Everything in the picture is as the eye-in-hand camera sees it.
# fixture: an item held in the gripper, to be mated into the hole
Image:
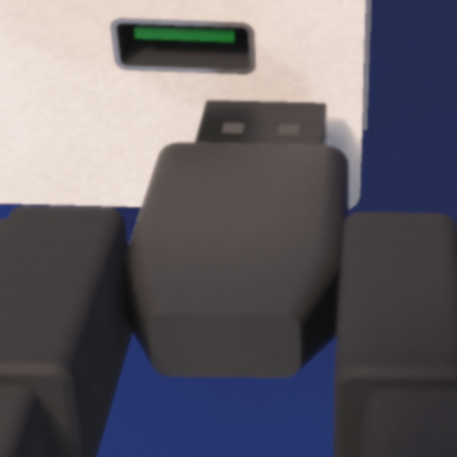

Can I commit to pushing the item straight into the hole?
No. Swing the item's rear end 10° away from the camera, pivoting on its leading end. Shift the item 9 mm left and 5 mm toward the camera. Then push it straight in.
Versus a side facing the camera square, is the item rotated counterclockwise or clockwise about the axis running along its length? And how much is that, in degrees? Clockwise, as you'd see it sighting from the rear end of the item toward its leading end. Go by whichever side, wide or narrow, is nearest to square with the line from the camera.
counterclockwise, 10°
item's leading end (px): (267, 119)
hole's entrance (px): (184, 46)
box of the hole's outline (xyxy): [115, 22, 250, 70]
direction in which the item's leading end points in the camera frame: [-0.05, -0.49, 0.87]
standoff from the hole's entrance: 3 mm
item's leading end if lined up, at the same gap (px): (180, 63)
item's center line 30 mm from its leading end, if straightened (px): (235, 354)
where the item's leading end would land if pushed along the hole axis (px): (269, 102)
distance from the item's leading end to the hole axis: 11 mm
